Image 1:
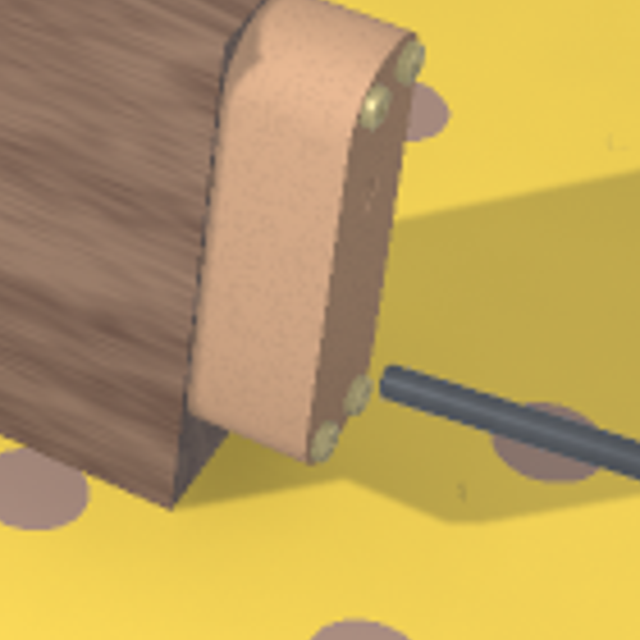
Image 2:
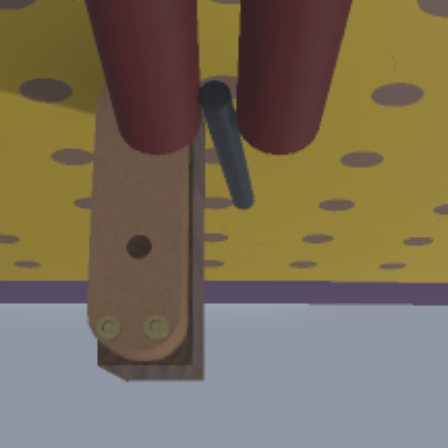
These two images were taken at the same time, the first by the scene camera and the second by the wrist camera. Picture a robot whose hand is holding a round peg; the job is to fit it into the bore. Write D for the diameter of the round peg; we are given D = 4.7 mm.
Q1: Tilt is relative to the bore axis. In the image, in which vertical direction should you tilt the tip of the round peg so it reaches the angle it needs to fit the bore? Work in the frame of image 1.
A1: Up

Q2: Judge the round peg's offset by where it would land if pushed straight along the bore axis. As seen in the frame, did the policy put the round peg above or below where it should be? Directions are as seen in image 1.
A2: Below

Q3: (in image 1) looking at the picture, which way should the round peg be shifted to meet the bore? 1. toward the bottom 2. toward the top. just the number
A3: 2

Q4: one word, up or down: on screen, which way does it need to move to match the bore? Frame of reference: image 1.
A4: up

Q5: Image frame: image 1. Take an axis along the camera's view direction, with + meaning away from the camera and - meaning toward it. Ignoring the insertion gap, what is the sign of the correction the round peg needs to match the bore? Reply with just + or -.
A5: +

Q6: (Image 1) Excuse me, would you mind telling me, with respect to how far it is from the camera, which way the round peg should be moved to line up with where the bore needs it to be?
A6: Farther from the camera

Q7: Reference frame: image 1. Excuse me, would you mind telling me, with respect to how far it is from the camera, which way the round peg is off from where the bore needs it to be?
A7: Too near the camera
